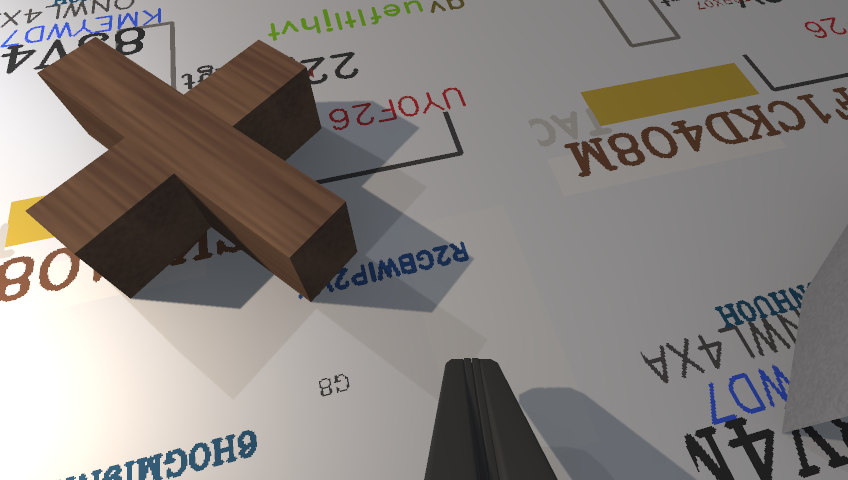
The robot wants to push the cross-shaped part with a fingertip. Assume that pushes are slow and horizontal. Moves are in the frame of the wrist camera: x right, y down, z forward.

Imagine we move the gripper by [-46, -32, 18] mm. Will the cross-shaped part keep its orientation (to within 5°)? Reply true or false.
true

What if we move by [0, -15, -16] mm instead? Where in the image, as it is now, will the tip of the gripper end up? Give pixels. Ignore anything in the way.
[479, 300]
